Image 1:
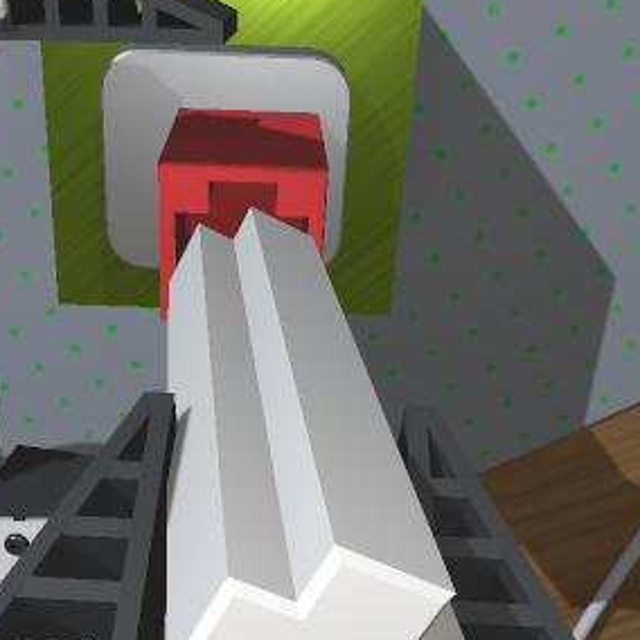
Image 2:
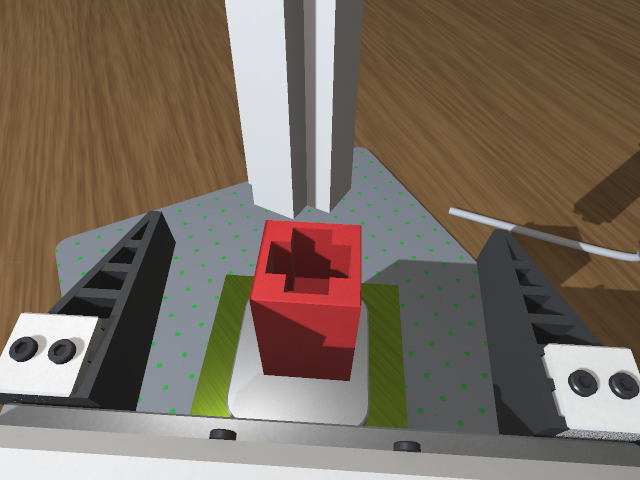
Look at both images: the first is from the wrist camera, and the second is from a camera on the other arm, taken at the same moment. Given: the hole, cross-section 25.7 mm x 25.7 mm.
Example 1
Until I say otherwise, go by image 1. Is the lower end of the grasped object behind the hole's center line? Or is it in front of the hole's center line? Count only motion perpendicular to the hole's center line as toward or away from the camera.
In front

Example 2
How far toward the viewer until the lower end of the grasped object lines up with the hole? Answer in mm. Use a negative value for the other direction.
-2.8

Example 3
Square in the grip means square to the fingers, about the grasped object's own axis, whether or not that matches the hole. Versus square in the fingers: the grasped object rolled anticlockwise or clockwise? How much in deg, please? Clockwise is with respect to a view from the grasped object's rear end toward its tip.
26° clockwise

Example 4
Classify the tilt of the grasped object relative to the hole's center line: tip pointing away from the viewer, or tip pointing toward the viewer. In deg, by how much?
1° away

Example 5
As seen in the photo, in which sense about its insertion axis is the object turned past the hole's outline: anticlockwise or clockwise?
clockwise

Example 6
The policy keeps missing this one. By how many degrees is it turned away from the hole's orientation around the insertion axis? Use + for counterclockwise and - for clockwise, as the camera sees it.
-26°

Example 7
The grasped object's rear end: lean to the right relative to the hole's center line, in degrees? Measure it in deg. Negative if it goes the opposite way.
5
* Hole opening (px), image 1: (241, 247)
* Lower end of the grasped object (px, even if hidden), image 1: (247, 283)
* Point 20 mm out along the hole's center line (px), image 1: (238, 283)
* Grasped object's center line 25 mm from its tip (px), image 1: (258, 339)
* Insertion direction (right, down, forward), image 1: [0.01, -0.49, 0.87]
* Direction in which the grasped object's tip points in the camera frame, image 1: [-0.08, -0.48, 0.87]
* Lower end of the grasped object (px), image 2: (299, 188)
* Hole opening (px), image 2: (309, 259)
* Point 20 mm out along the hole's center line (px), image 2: (309, 212)
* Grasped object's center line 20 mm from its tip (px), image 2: (297, 119)
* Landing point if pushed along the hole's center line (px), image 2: (301, 253)
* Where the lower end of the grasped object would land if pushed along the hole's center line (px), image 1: (251, 234)

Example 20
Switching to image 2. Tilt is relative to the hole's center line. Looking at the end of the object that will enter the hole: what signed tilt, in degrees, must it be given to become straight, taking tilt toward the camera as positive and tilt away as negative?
-5°
